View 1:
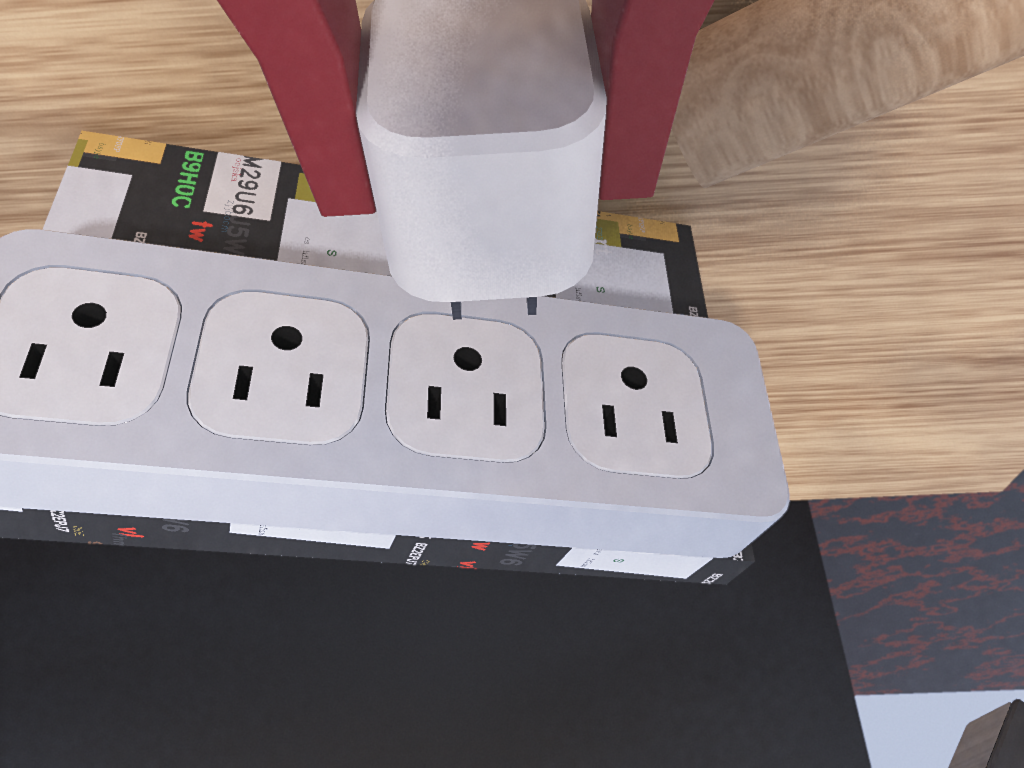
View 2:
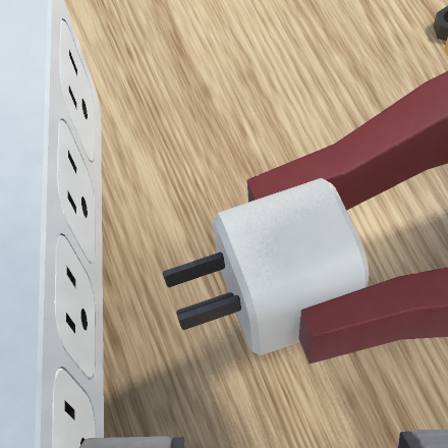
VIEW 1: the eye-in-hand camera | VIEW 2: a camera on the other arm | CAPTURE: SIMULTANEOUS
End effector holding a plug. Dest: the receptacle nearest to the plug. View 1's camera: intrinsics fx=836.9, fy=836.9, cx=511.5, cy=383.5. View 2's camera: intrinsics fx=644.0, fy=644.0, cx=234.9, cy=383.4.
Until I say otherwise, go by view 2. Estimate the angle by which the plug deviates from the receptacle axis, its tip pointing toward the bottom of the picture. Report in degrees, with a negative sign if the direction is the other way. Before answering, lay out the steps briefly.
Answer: Tip at (175, 309)
30 mm back along its center line: (284, 272)
If it were straight, that would be at (290, 297)
The difference has a component of 25.8 px toward the top of the picture
At about 3.9 px/mm, that's 25.8 / 3.9 = 6.6 mm
Its tail end leans asin(6.6 / 30) = 13° that way, so its tip points toward the bottom of the picture
Answer: 13
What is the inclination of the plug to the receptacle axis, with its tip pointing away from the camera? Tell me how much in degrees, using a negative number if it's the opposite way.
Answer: -7
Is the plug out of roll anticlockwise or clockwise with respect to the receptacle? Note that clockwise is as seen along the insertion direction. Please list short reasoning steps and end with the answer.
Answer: Across its tip, its midline runs from (167, 286) to (183, 333)
Matched to the receptacle, that would run from (167, 287) to (183, 333)
So it's rolled about 2° anticlockwise
Answer: Anticlockwise
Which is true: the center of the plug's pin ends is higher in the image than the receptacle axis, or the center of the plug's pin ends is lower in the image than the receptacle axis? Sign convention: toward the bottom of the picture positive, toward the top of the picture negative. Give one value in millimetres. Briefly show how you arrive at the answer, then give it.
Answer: Tip at (175, 309), receptacle at (77, 309)
Gap along the axis ≈ 23.9 mm
Pushed straight in, it lands at (84, 319)
Its miss has a component of 10.9 px toward the bottom of the picture
Scale that way ≈ 3.95 px/mm
Offset = 10.9 / 3.95 = 2.8 mm
Answer: 2.8
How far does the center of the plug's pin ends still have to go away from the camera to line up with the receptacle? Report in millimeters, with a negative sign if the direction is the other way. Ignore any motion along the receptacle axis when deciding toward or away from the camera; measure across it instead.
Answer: -5.3
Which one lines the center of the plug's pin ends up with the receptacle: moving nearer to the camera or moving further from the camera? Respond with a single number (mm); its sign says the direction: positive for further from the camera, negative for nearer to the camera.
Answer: -5.3
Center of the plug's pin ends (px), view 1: (492, 281)
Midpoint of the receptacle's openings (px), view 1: (467, 383)
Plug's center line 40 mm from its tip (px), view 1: (480, 88)
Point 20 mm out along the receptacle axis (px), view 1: (488, 321)
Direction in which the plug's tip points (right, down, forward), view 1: [0.02, 0.55, 0.84]
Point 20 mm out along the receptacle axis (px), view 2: (156, 300)
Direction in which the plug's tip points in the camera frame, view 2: [-0.94, 0.33, -0.04]
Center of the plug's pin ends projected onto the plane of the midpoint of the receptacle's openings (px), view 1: (467, 358)
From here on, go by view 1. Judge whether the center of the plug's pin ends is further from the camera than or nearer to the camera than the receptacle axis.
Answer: Further
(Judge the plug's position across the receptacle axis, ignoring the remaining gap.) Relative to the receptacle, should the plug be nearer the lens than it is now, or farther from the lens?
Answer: Nearer
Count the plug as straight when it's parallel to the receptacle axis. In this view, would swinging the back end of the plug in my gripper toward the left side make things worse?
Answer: Yes
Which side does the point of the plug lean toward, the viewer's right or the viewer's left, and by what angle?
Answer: The viewer's right, 14°
